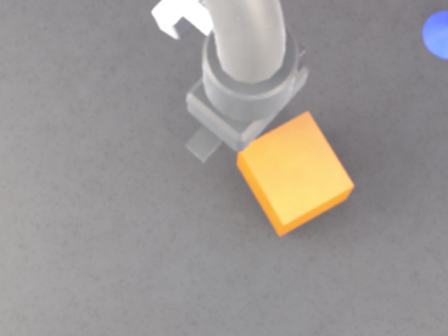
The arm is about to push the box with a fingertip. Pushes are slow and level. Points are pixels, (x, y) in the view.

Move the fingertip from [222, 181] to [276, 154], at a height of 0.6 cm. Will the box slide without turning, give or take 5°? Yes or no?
No
